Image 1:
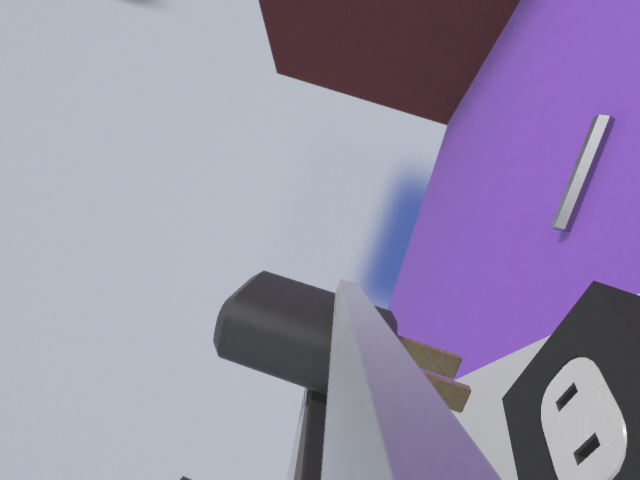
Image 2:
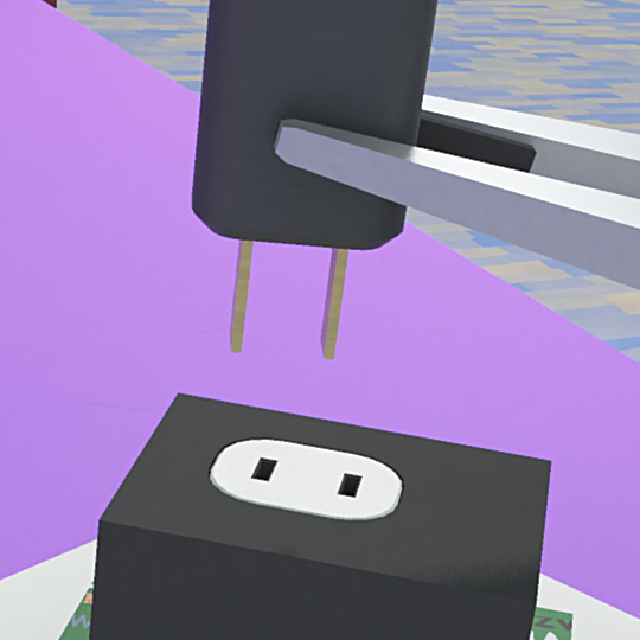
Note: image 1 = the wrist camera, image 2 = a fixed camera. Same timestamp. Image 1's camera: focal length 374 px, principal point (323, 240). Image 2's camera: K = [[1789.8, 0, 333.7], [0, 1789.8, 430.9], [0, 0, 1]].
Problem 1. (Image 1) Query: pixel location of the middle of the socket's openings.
(575, 421)
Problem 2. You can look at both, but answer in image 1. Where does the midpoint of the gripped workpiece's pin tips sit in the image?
(462, 382)
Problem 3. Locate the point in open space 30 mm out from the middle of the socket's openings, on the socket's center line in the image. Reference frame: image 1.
(438, 370)
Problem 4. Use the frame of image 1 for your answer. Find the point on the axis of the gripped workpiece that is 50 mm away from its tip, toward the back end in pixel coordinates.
(266, 317)
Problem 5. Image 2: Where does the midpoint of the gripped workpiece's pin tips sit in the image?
(281, 348)
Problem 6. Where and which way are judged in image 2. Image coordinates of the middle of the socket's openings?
(307, 477)
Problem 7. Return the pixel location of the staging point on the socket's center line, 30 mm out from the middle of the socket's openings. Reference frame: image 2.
(333, 284)
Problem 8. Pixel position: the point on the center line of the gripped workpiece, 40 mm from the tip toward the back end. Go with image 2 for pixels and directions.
(315, 64)
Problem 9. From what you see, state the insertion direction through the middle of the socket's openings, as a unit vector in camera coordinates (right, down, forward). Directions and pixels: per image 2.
[-0.13, 0.90, 0.41]
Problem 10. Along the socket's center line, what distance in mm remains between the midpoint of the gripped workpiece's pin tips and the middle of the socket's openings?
21.7 mm
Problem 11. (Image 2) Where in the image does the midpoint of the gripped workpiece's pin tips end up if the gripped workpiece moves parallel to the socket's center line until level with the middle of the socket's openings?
(263, 488)
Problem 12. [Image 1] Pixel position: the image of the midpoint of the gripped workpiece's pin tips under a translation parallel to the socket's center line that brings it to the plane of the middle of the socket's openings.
(553, 416)
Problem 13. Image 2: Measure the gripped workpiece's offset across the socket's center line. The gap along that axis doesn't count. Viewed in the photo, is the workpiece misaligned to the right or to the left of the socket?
Left
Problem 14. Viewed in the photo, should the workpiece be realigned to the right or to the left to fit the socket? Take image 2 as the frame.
Right
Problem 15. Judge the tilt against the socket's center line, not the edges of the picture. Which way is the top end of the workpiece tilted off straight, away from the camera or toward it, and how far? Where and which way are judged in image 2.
Toward the camera, 3 degrees
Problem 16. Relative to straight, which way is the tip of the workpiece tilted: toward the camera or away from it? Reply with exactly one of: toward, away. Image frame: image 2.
away
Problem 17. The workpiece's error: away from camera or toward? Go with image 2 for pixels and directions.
Toward the camera.
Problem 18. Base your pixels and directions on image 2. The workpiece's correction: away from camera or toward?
Away from the camera.
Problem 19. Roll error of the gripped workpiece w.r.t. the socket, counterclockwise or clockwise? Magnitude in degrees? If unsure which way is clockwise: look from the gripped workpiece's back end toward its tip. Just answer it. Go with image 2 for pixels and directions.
Counterclockwise, 14°
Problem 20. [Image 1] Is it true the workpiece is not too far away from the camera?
No
